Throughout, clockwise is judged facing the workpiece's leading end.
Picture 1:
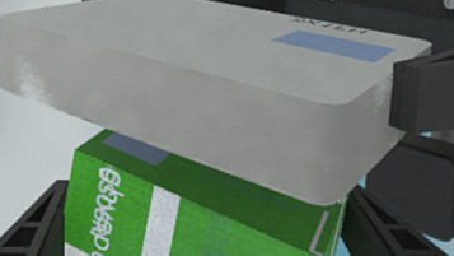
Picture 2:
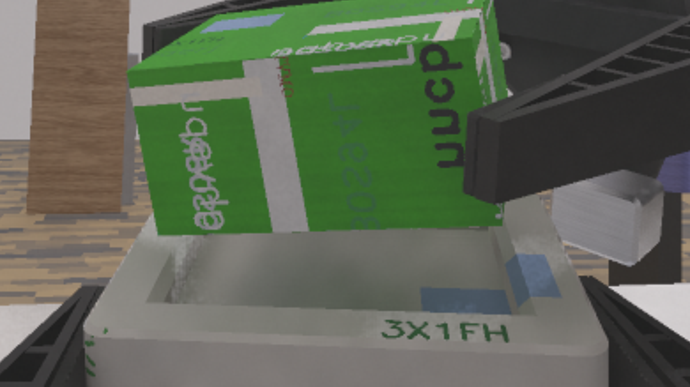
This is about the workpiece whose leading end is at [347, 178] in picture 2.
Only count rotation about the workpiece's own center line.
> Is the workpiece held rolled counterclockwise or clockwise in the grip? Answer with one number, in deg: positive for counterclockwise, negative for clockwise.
-25
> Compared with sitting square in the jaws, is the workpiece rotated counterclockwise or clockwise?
Clockwise
